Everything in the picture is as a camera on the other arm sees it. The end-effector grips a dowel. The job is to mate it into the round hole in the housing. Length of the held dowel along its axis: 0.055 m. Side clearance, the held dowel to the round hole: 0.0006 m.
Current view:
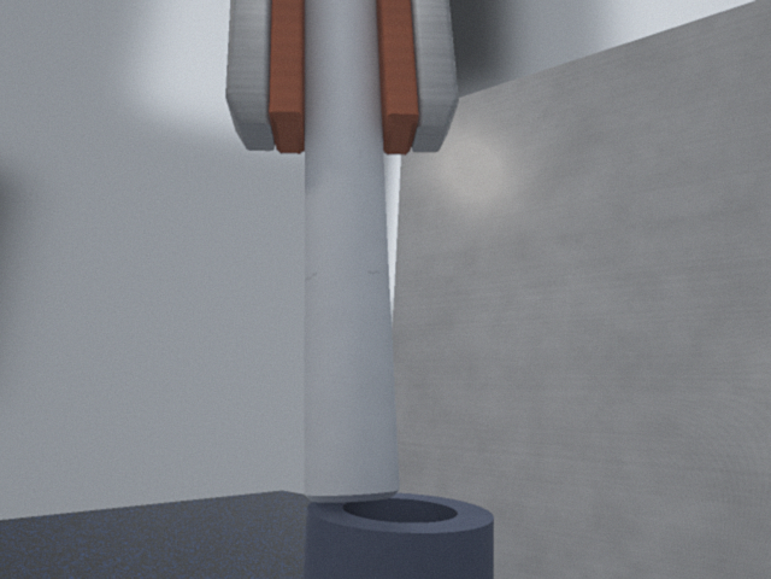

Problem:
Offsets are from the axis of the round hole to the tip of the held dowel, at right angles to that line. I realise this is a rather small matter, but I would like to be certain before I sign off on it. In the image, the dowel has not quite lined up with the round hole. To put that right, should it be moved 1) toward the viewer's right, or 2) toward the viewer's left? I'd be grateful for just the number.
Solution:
1
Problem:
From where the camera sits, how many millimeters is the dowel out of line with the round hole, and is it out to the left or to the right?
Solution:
3.3 mm, to the left
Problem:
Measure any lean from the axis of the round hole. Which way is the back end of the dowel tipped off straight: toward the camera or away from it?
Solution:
The back end is tipped away from the camera.
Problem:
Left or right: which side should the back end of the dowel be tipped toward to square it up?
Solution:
Right
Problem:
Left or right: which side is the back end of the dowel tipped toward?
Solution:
Left
